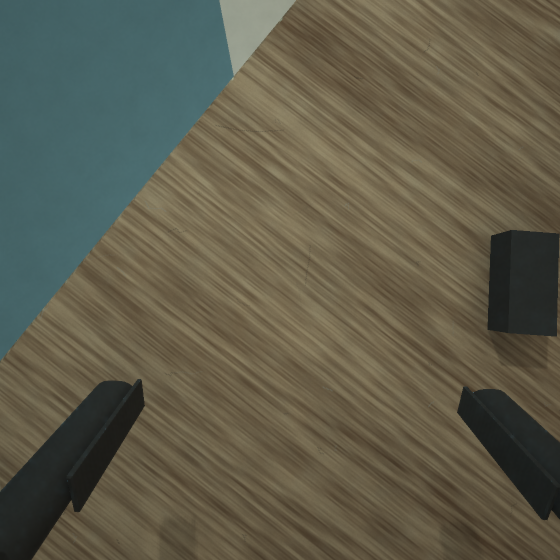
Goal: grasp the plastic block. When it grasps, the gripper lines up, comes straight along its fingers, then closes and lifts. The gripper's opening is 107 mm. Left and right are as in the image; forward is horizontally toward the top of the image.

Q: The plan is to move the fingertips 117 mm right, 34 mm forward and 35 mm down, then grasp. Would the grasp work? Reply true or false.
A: false

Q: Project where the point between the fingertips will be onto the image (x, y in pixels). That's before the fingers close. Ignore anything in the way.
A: [545, 294]

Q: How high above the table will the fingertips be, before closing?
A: 19 mm

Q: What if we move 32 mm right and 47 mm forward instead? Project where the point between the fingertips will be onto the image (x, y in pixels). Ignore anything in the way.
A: [394, 257]

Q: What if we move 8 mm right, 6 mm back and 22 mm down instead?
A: [318, 393]

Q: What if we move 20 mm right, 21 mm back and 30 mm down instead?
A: [342, 423]

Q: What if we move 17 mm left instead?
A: [251, 396]

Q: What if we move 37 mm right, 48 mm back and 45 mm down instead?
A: [371, 467]

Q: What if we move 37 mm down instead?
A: [295, 369]

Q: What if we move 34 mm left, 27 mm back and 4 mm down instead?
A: [201, 472]
